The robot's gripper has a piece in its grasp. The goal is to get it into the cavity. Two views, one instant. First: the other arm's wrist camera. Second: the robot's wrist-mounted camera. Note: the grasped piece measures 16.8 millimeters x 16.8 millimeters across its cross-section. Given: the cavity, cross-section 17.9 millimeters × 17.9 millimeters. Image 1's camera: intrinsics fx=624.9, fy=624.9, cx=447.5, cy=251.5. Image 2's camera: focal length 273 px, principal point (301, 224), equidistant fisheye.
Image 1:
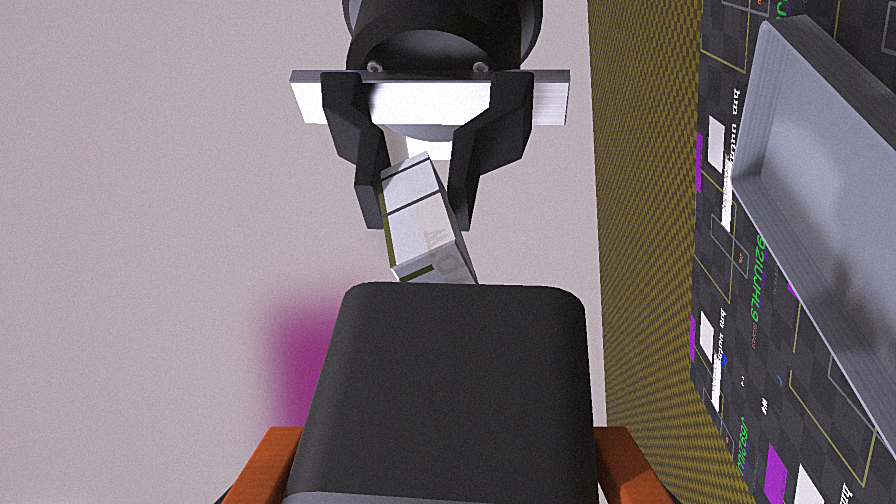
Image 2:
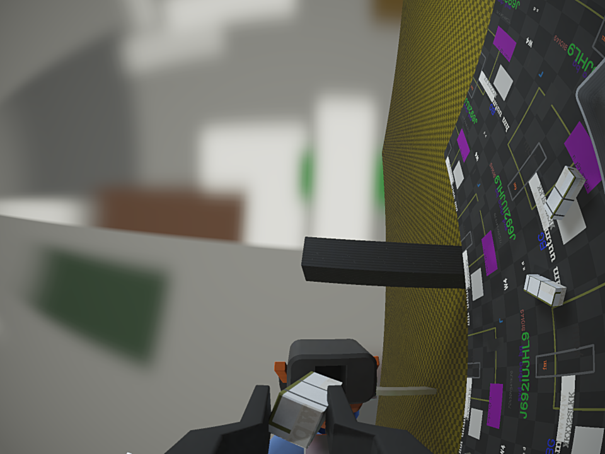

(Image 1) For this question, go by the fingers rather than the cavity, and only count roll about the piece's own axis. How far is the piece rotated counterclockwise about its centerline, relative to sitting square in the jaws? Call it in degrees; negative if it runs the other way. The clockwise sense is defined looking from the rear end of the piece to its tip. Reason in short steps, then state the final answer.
Across its tip, its midline runs from (407, 293) to (466, 266)
Square in the fingers, that would run from (404, 284) to (469, 275)
So it's rolled about 20° clockwise
Final answer: -20
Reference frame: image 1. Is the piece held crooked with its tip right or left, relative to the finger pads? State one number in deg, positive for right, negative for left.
16
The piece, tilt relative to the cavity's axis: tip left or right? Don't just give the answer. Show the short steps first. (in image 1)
Tip at (437, 279)
30 mm back along its center line: (420, 215)
If it were straight, that would be at (449, 201)
The difference has a component of 27.4 px left
At about 3.61 px/mm, that's 27.4 / 3.61 = 7.6 mm
Its rear end leans asin(7.6 / 30) = 15° that way, so its tip points right
Final answer: Right
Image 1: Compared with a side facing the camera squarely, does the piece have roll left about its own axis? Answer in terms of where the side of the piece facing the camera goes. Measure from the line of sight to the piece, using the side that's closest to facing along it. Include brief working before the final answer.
Across its tip, its midline runs from (407, 293) to (466, 266)
Square to the camera, that would run from (405, 288) to (468, 271)
So it's rolled about 12° left
Final answer: Yes
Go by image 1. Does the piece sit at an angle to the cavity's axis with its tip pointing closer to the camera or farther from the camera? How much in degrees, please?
10° closer
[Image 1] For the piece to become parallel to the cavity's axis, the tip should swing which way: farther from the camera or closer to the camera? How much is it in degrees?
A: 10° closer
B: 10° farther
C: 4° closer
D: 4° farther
B
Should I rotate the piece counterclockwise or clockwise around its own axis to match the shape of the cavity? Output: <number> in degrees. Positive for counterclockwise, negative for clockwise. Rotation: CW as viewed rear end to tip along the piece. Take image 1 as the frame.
19
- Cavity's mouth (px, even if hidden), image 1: (458, 329)
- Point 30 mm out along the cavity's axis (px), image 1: (469, 239)
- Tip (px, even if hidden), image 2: (321, 391)
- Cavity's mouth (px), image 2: (330, 380)
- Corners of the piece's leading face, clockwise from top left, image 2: (312, 372), (341, 383), (330, 409), (301, 398)
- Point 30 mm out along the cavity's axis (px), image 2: (338, 401)
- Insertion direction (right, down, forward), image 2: [-0.01, 0.22, 0.97]
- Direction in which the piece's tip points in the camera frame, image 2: [0.26, 0.35, 0.90]
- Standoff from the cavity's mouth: 14.4 mm
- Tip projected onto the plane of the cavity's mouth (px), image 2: (319, 381)
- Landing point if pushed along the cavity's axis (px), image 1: (429, 326)
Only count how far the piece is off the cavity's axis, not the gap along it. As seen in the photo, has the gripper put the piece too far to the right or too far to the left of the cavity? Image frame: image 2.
It has put it too far to the left.
